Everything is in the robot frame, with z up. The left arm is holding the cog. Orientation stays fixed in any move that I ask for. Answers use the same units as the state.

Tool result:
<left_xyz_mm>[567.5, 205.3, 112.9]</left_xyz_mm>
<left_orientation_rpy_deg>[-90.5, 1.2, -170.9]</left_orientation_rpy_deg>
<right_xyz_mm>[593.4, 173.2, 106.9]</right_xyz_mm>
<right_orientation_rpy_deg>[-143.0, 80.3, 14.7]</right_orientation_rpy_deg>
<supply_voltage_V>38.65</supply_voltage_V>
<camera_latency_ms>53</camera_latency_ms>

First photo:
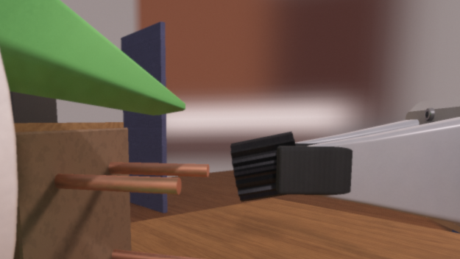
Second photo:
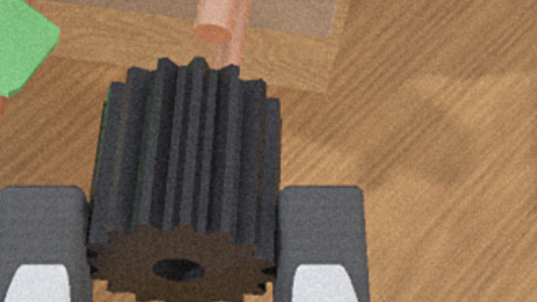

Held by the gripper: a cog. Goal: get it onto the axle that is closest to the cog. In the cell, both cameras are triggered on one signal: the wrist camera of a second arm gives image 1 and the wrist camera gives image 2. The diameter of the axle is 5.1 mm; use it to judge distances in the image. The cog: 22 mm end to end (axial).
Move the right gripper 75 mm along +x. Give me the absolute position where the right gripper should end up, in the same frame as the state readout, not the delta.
[668.4, 173.2, 106.9]
